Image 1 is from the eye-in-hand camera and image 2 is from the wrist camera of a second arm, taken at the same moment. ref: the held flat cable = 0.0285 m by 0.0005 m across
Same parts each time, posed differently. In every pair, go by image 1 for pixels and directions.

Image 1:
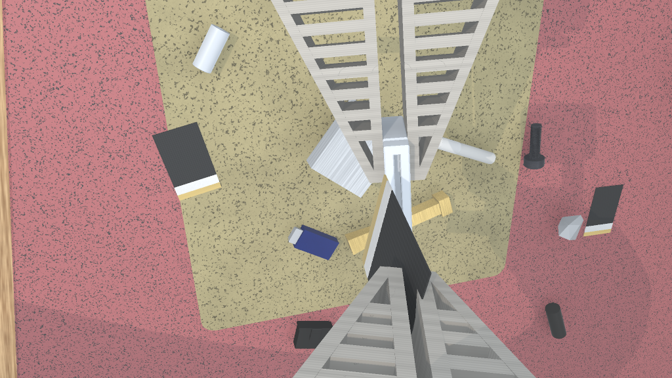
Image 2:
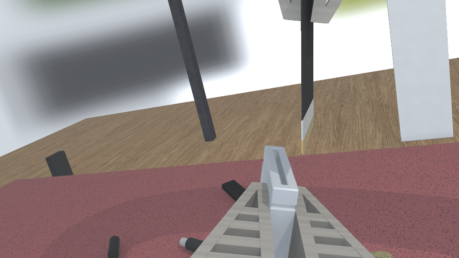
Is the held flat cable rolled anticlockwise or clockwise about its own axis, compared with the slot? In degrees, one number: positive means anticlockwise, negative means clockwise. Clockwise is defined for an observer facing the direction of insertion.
-17

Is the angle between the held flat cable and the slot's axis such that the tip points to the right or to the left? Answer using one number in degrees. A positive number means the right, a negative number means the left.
-9

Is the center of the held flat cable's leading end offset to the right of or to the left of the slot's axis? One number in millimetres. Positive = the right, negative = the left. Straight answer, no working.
-8

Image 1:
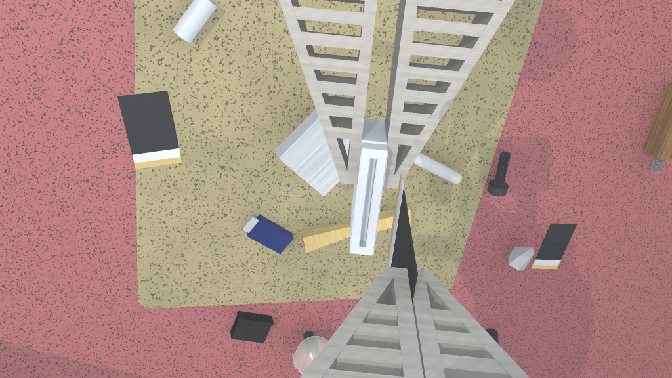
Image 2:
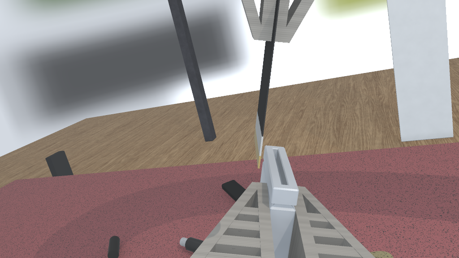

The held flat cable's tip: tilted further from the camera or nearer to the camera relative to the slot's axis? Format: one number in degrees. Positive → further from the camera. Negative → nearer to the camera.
0

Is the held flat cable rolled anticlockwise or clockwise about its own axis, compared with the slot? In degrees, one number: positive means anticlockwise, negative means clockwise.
0

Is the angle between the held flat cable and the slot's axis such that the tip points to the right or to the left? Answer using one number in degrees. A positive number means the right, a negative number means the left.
0

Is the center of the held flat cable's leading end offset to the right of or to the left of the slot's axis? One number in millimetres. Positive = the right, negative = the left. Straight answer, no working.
+8
